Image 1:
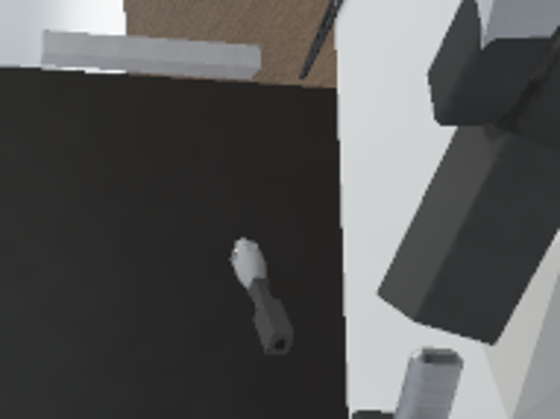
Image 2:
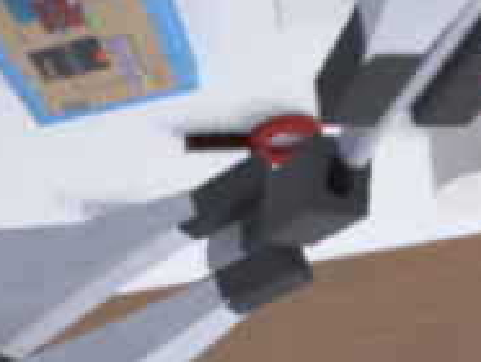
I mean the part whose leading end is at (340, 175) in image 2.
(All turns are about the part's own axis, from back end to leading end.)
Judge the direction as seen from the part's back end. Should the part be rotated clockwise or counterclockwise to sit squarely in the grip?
Clockwise

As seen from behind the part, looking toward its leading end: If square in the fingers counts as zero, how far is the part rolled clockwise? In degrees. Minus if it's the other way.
-15

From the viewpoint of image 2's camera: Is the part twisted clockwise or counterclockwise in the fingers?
Clockwise
